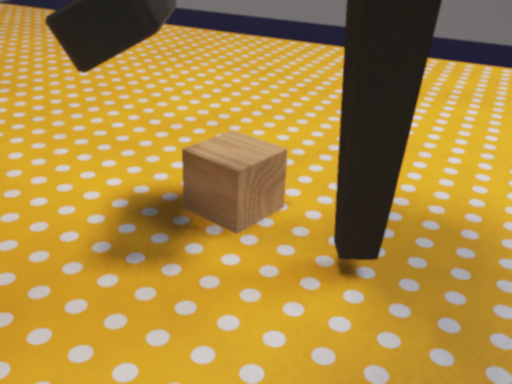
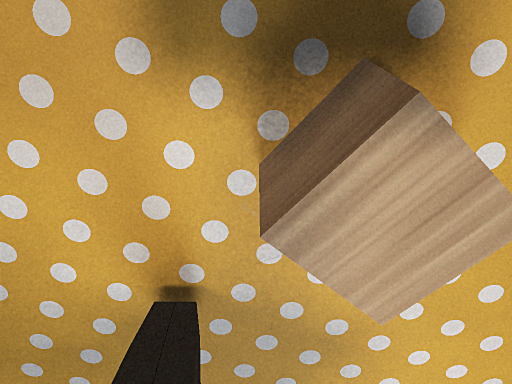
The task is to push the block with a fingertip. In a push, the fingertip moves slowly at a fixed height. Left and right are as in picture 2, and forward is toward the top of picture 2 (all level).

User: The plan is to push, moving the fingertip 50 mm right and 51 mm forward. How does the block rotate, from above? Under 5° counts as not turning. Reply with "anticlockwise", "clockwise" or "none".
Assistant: none

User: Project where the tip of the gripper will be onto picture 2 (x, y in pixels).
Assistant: (342, 185)

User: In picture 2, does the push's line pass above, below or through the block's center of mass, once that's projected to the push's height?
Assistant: Through it
